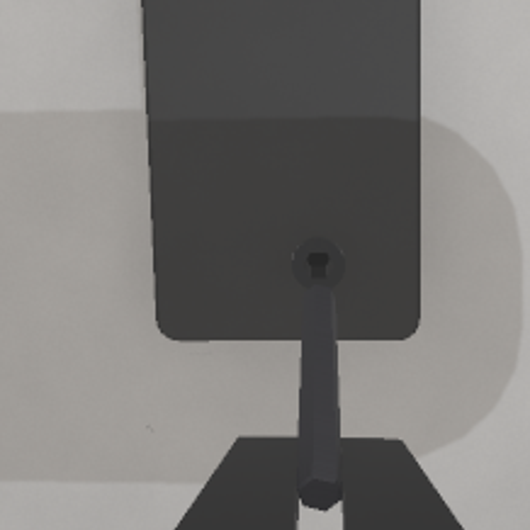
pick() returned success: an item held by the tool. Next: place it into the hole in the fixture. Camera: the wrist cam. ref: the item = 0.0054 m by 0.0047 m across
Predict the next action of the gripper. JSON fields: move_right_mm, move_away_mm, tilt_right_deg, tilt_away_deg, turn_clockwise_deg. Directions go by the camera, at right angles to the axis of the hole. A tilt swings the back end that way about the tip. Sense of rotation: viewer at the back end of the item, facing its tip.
{"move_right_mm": 0.1, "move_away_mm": 1.7, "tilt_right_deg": 1, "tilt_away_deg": -9, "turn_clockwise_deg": -15}
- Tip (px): (319, 297)
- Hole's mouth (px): (318, 265)
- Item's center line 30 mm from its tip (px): (319, 432)
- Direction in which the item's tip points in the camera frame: [0.07, -0.28, 0.96]
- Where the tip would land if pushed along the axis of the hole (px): (317, 256)
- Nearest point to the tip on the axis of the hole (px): (320, 307)
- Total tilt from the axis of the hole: 10 deg
